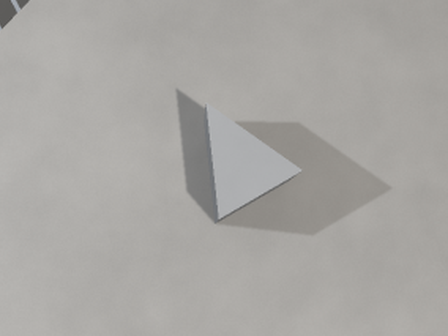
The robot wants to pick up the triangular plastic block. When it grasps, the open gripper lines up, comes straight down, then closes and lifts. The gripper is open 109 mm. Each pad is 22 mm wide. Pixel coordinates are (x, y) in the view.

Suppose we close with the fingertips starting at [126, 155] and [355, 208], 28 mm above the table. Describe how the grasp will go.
It's held firmly, and lifts cleanly.
